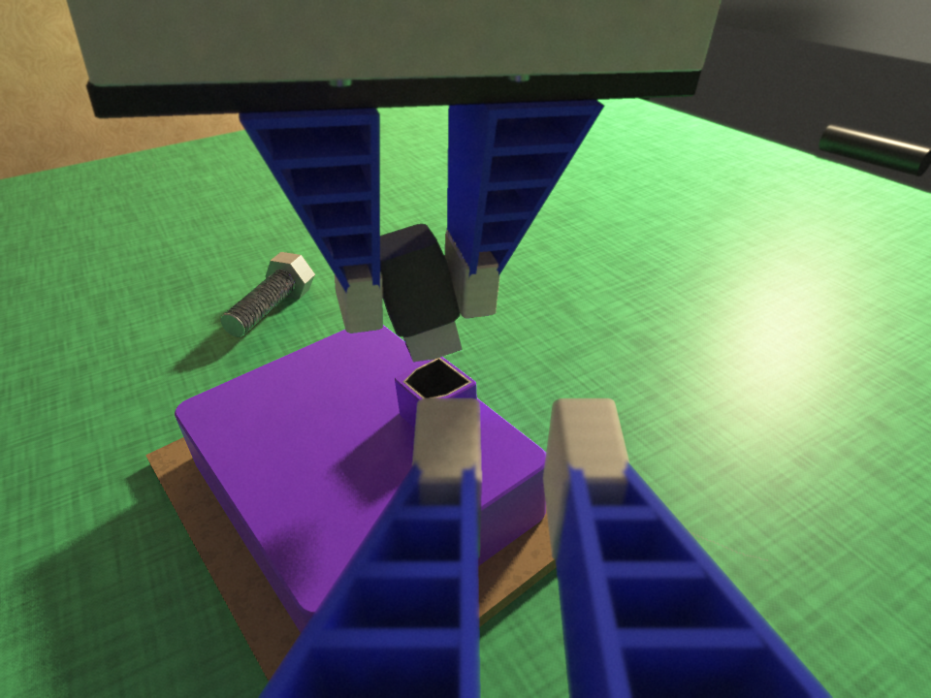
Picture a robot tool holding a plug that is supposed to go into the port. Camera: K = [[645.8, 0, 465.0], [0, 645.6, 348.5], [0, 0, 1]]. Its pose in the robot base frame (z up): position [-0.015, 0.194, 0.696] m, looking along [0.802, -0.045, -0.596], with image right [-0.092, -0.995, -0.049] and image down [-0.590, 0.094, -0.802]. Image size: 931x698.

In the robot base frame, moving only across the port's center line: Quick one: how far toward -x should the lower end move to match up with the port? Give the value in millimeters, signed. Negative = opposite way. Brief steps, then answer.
Move to the right ≈ -0.3 mm, along [0.01, -1.00, 0.00]
Move further from the camera ≈ 2.4 mm, along [1.00, 0.01, 0.00]
x: -0.3 × 0.01 + 2.4 × 1.0 = 2.4 mm
So: -2.4
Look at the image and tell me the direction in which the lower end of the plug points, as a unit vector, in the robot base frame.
[-0.06, -0.16, -0.99]
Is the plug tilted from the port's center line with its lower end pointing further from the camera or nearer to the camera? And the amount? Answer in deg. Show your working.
If it were straight, the plug would be seen about 54° from end-on
It's seen about 58° from end-on
Its rear end leans 58 - 54 = 4° further from the camera, so its lower end points nearer to the camera
So: nearer, 4°
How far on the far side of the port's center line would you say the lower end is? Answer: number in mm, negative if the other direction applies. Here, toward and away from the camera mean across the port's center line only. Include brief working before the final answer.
Lower end at [432, 345], port at [434, 380]
Gap along the axis ≈ 13.8 mm
Pushed straight in, it lands at [436, 385]
Its miss has a component of 5.4 px nearer to the camera
Scale that way ≈ 2.27 px/mm
Offset = 5.4 / 2.27 = 2.4 mm
So: -2.4
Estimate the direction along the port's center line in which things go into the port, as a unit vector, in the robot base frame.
[0.00, 0.00, -1.00]
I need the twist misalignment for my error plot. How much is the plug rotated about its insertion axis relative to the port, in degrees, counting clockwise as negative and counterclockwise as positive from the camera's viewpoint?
-21°
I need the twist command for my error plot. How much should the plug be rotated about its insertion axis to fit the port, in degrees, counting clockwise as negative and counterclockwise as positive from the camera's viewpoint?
21°
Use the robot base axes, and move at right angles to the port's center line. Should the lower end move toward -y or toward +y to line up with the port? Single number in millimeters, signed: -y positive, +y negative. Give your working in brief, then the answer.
Move to the right ≈ -0.3 mm, along [0.01, -1.00, 0.00]
Move further from the camera ≈ 2.4 mm, along [1.00, 0.01, 0.00]
y: -0.3 × -1.0 + 2.4 × 0.01 = 0.3 mm
So: -0.3
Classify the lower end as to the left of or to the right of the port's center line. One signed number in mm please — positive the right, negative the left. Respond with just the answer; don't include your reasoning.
0.3
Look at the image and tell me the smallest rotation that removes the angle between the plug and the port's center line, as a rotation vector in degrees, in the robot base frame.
[9, -4, 0]
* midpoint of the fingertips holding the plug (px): [414, 302]
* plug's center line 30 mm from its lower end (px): [402, 243]
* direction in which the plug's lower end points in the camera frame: [0.21, 0.81, 0.54]
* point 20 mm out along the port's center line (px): [429, 321]
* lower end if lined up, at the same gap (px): [430, 340]
